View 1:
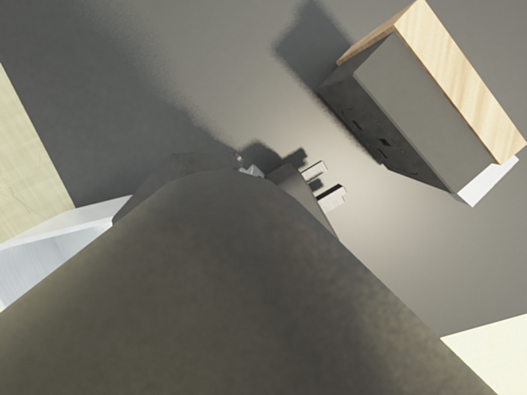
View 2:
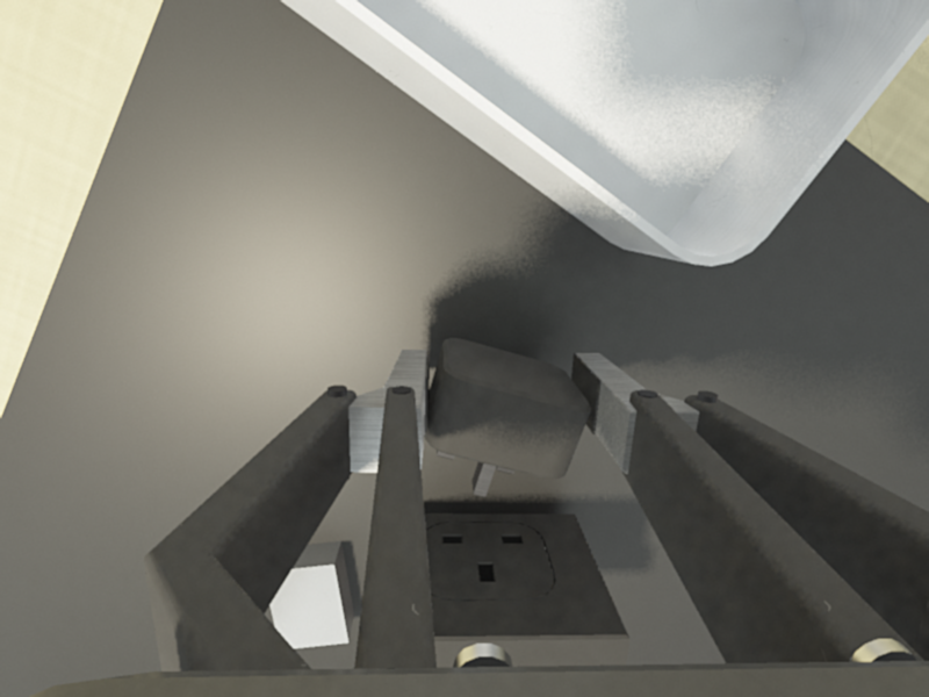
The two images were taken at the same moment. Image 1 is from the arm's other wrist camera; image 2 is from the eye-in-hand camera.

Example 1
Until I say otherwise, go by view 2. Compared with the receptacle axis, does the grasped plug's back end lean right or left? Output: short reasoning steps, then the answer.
Leading end at [476, 477]
30 mm back along its center line: [503, 397]
If it were straight, that would be at [480, 393]
The difference has a component of 23.6 px right
At about 3.12 px/mm, that's 23.6 / 3.12 = 7.6 mm
Its back end leans asin(7.6 / 30) = 15° that way, so its leading end points left
So: right
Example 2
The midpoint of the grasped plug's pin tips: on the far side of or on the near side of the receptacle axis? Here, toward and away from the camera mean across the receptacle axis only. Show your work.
View 2: leading end at [476, 477], receptacle at [484, 556]
View 1: leading end at [338, 184], receptacle at [377, 141]
Let g be the gap along the axis, d the offset away from view 2's camera, and s the offset to the right in view 2
s ≈ -4.0 mm
In view 2 it looks 24.4 mm out along the axis: 0.79 g + 0.62 d + 0.01 s = 24.4
In view 1 it looks 29.4 mm out along the axis: 0.97 g + 0.21 d - 0.11 s = 29.4
Solving: g = 29.4 mm, d = 1.9 mm
So: far side
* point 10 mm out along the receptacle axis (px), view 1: [362, 154]
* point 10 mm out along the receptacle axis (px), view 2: [485, 531]
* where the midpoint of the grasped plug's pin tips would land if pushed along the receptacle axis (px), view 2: [473, 551]
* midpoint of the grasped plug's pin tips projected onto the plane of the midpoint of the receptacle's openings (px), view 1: [379, 145]
